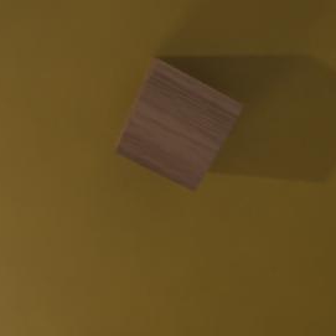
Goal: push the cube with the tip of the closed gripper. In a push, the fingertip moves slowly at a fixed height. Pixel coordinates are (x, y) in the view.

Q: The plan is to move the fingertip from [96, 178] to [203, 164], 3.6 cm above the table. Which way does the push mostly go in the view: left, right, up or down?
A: right

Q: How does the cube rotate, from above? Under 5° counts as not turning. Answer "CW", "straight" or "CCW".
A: CCW
